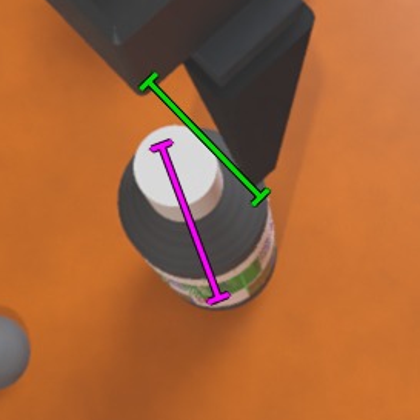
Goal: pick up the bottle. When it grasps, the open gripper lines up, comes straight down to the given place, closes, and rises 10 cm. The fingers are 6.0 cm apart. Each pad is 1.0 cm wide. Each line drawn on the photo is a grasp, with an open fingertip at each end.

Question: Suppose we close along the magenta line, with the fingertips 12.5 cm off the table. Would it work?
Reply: Yes
